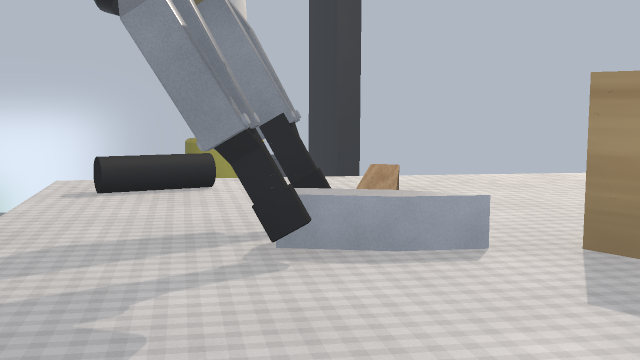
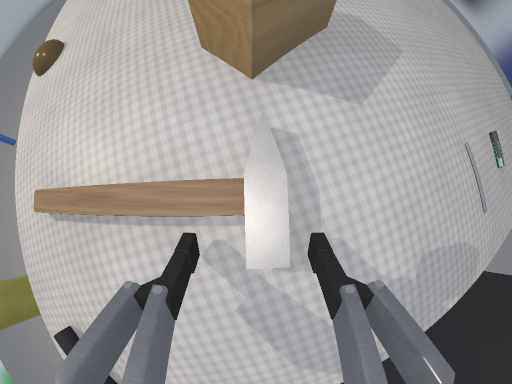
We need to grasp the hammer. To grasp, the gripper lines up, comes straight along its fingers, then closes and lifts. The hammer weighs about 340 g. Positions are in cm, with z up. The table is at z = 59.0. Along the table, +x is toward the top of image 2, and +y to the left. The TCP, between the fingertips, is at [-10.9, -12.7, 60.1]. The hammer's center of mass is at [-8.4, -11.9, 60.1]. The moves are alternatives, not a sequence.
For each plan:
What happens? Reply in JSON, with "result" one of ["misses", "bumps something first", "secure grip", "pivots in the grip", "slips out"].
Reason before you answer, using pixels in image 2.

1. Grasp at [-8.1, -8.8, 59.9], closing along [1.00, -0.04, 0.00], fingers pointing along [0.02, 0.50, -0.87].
Open fingertips: [187, 250] and [194, 145]
Their height above the table: 0.9 cm
Way in: clear.
The fingers overlap it by 1.3 cm from their tips.
Width at the pads: 2.1 cm
Once gripped, the pads press on it head-on.
Weight: about 340 g
Center of mass: [240, 202]
The pads can hold that.
Answer: {"result": "secure grip"}

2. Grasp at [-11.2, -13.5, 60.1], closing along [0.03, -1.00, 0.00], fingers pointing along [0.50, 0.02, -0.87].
Open fingertips: [210, 251] and [320, 246]
Their height above the table: 1.1 cm
Way in: clear.
The fingers overlap it by 1.5 cm from their tips.
Width at the pads: 2.2 cm
Once gripped, the pads press on it head-on.
Weight: about 340 g
Center of mass: [240, 202]
The pads can hold that.
Answer: {"result": "secure grip"}

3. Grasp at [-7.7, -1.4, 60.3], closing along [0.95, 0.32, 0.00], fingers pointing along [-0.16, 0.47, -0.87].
Open fingertips: [92, 150] and [105, 236]
Their height above the table: 1.3 cm
Way in: clear.
The fingers overlap it by 0.9 cm from their tips.
Width at the pads: 2.8 cm
Once gripped, the pads press on it about 20° from head-on.
Weight: about 340 g
Center of mass: [240, 202]
That's more twist than the pads can resist.
Answer: {"result": "pivots in the grip"}

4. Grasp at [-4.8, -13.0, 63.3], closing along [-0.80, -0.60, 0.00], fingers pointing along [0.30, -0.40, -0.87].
Open fingertips: [221, 79] and [304, 177]
Their height above the table: 4.3 cm
Way in: clear.
Between the pads: nothing. They close 1.8 cm short of it.
Answer: {"result": "misses"}

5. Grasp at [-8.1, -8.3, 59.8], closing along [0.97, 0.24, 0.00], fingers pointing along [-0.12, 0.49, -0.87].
Open fingertips: [174, 149] and [194, 249]
Their height above the table: 0.8 cm
Way in: clear.
The fingers overlap it by 1.4 cm from their tips.
Width at the pads: 2.5 cm
Once gripped, the pads press on it head-on.
Weight: about 340 g
Center of mass: [240, 202]
The pads can hold that.
Answer: {"result": "secure grip"}

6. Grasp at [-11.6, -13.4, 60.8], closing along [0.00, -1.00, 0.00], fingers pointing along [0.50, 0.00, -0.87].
Open fingertips: [206, 258] and [322, 257]
Their height above the table: 1.8 cm
Way in: clear.
The fingers overlap it by 0.7 cm from their tips.
Width at the pads: 2.2 cm
Once gripped, the pads press on it head-on.
Weight: about 340 g
Center of mass: [240, 202]
The pads can hold that.
Answer: {"result": "secure grip"}
